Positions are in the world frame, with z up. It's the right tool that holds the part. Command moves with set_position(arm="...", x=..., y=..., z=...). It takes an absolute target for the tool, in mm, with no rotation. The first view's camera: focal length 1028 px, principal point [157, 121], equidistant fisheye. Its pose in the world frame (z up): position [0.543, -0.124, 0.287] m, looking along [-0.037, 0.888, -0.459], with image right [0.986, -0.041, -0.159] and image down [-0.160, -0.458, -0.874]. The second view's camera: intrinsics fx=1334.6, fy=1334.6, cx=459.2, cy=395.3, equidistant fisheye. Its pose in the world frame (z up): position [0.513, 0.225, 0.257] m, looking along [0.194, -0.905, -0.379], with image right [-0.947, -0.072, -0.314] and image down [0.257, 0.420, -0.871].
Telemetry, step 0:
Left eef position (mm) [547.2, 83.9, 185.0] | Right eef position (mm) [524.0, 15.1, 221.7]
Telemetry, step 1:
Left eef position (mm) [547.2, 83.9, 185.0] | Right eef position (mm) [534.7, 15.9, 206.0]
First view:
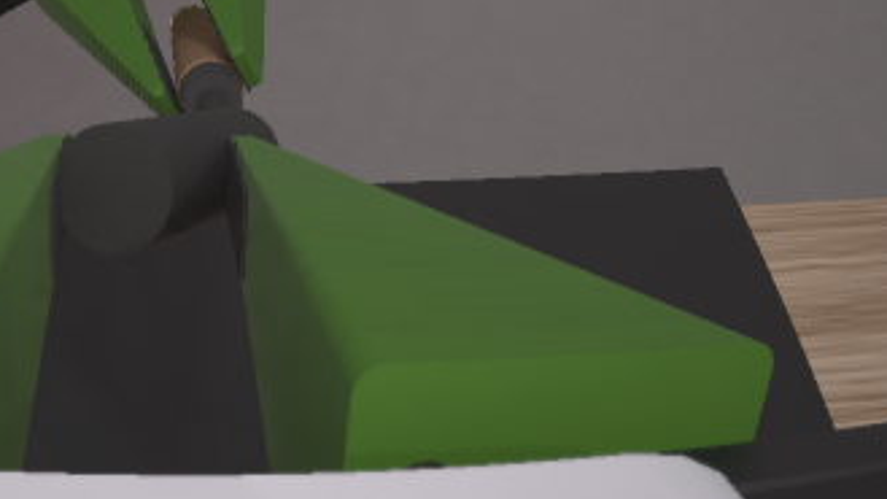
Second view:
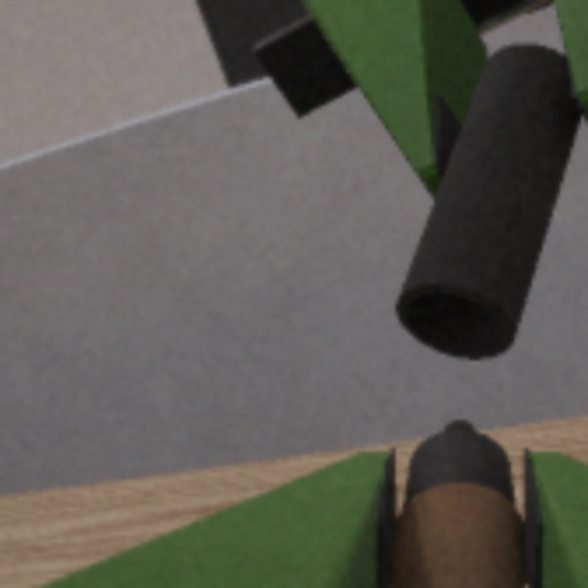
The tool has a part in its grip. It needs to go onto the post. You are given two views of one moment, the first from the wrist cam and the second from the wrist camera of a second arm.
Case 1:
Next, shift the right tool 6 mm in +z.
set_position(arm="right", x=534.7, y=15.9, z=212.0)
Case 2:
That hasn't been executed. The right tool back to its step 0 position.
set_position(arm="right", x=524.0, y=15.1, z=221.7)
